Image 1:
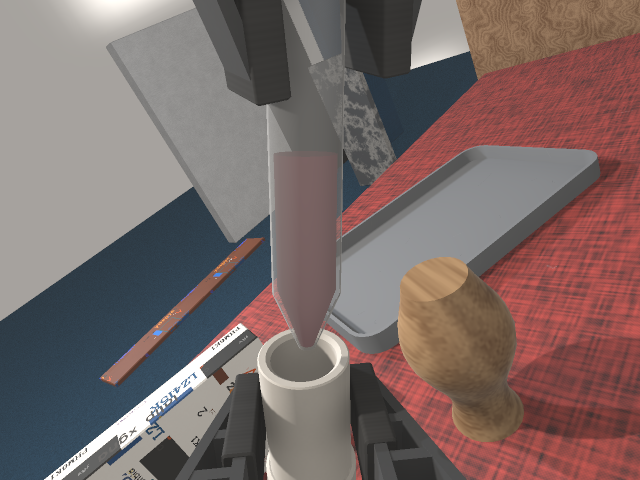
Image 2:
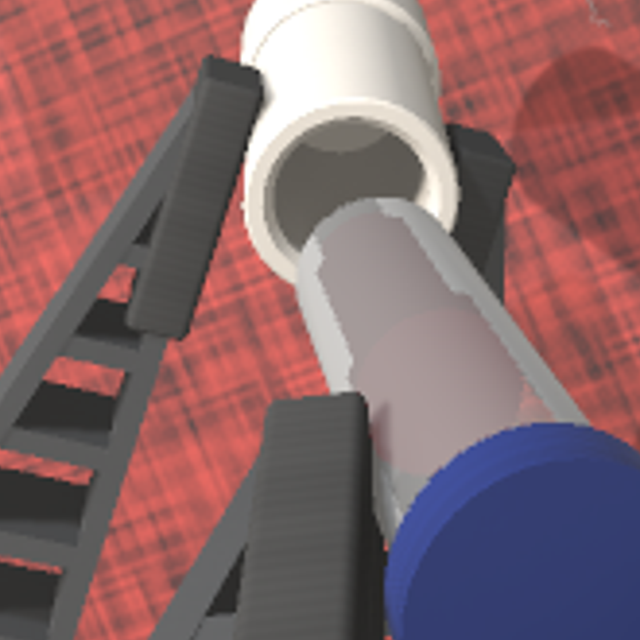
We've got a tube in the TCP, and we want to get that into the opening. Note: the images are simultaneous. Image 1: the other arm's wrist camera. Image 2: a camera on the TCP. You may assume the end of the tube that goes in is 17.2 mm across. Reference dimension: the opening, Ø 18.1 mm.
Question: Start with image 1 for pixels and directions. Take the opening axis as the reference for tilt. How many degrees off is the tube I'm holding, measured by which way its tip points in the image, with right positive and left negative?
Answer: -3.1°

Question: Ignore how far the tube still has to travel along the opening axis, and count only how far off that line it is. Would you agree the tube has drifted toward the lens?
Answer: Yes

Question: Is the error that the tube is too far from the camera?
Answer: No

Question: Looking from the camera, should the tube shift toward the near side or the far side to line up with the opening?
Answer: Far side

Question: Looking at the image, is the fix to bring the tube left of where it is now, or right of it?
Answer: The fix is to bring it left.

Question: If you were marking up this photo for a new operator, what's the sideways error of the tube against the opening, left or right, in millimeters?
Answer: Right, 1.1 mm

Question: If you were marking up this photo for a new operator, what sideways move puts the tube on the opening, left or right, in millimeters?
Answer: Left, 1.1 mm

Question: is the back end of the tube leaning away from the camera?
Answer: yes

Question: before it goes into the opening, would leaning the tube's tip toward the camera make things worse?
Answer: yes
